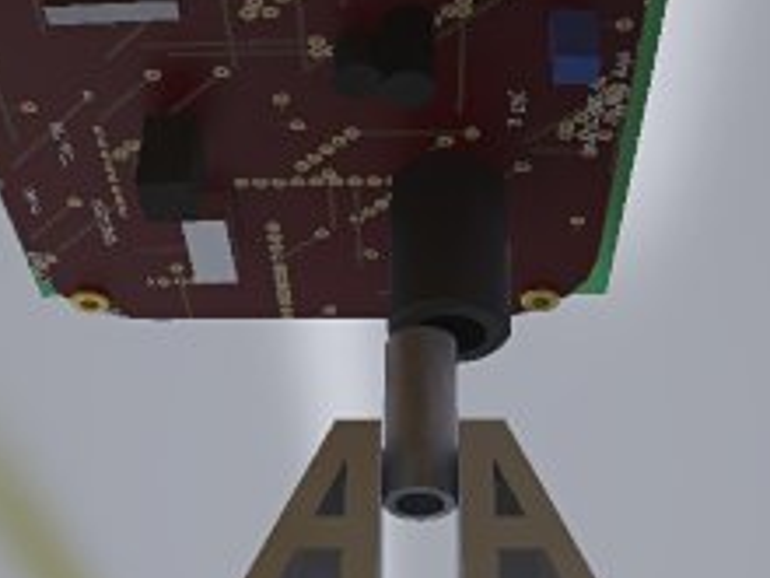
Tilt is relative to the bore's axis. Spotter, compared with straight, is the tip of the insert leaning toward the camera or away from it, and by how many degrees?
Away from the camera, 4°

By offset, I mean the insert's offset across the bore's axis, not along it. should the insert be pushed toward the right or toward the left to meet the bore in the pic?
toward the right

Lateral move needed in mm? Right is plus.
2.4 mm
